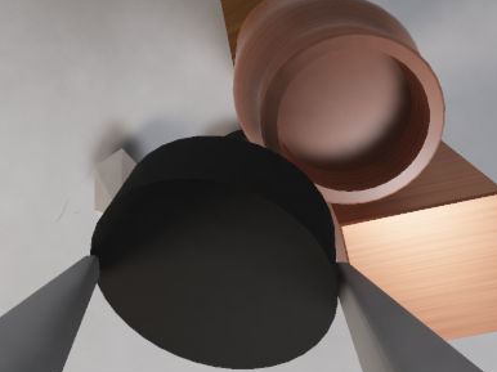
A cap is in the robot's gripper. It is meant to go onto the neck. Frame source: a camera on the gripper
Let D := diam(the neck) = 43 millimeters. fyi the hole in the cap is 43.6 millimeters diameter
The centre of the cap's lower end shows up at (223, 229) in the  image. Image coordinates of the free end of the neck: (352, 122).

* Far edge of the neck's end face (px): (368, 200)
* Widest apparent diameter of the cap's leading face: 219 px
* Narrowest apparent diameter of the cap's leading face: 165 px
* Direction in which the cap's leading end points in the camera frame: [0.20, -0.39, 0.90]
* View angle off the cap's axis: 44 deg
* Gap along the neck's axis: 10.4 mm
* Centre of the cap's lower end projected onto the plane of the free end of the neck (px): (225, 205)

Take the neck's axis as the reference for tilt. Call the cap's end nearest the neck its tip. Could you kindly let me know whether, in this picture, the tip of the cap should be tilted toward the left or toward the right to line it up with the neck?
The tip should be tilted toward the left.

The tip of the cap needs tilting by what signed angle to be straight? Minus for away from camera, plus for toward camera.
-8°

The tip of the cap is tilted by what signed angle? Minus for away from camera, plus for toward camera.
+8°

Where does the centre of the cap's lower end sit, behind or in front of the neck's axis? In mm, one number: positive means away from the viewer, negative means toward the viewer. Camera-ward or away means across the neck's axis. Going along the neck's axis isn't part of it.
13.9

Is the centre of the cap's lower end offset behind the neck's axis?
Yes
